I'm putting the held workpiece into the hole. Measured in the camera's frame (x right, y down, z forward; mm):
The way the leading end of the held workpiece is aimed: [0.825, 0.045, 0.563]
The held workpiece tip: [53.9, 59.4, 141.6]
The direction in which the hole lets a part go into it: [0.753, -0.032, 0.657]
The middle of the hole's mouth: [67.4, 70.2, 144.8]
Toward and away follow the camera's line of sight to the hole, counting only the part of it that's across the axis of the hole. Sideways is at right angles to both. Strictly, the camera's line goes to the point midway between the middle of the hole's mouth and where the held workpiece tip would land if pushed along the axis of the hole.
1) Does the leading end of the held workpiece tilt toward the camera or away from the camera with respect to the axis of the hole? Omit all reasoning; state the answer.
Toward

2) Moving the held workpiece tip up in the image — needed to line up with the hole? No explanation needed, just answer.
No

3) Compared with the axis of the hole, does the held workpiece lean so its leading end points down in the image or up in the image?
Down
